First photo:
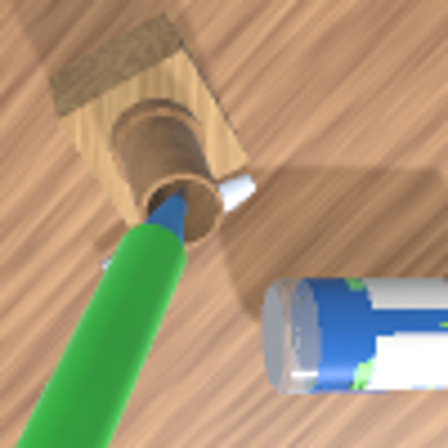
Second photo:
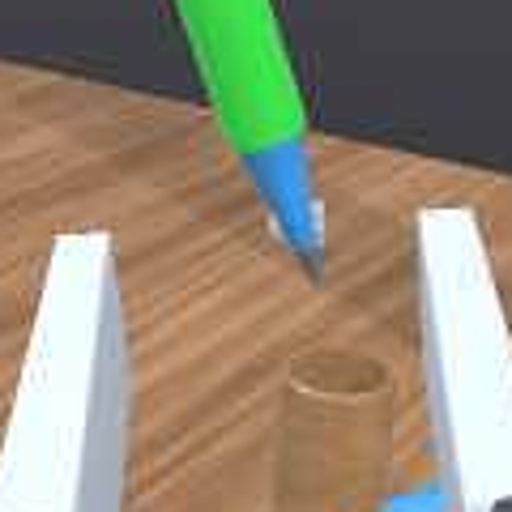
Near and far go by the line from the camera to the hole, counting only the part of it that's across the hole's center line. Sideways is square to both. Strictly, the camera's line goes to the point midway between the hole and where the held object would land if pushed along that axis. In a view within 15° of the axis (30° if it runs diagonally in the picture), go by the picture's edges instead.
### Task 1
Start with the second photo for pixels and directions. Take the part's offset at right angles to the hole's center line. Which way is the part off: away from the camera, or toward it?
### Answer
away
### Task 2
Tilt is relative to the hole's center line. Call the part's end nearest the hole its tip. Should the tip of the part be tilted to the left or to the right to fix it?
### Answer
The tip should be tilted to the left.
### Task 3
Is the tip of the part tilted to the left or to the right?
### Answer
The tip is tilted to the right.
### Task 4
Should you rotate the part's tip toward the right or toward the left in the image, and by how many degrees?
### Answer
Toward the left, 20.2°
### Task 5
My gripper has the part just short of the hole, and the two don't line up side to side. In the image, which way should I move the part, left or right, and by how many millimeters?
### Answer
Right, 4.8 mm
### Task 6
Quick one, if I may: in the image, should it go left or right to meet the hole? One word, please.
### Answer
right
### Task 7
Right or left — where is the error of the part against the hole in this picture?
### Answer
Left
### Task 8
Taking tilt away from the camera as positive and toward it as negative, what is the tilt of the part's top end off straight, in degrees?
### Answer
-7.1°
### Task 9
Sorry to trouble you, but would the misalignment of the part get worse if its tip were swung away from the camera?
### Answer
Yes
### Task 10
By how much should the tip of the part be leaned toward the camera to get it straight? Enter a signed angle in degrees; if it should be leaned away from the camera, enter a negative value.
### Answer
7.1°
